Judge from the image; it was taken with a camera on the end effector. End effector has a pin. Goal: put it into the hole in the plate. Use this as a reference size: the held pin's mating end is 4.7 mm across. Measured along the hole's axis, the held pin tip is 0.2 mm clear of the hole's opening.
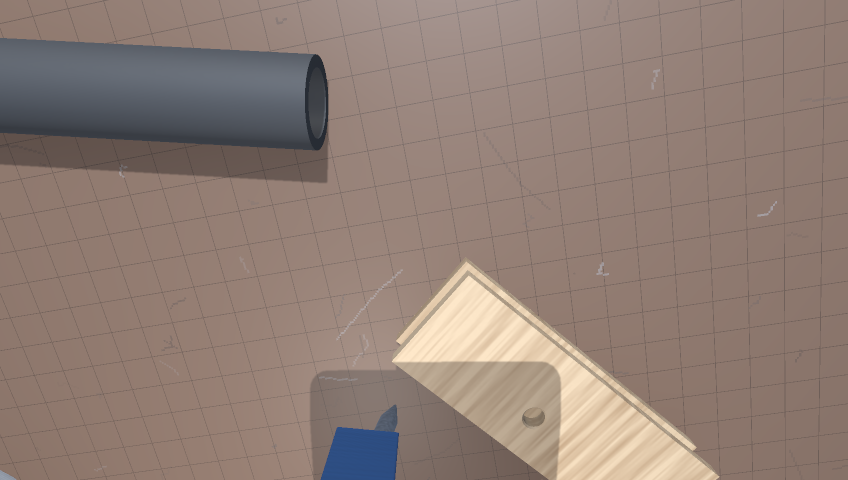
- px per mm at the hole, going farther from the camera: 3.3
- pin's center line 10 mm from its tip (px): (385, 427)

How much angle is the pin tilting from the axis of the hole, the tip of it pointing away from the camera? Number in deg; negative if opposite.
2

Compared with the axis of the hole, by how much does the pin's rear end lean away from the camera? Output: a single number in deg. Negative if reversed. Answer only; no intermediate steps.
-2
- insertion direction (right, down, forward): [0.03, -0.24, 0.97]
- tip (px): (395, 405)
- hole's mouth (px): (534, 418)

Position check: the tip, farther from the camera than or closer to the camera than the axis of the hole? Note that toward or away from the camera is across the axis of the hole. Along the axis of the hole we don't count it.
closer

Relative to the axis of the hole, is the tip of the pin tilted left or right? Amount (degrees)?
right, 8°

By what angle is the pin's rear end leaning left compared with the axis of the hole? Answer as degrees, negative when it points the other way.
8
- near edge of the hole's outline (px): (534, 408)
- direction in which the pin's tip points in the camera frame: [0.18, -0.22, 0.96]
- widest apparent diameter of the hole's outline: 22 px
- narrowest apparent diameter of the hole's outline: 19 px
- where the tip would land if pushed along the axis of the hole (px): (395, 405)
